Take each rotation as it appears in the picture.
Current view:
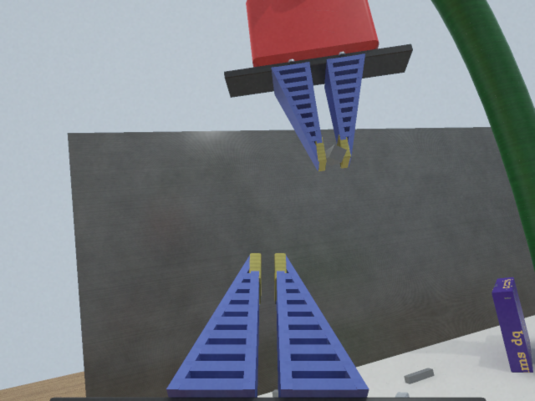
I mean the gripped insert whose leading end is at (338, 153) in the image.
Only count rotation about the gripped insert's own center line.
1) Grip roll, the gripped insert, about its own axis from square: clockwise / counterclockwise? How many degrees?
31 degrees clockwise
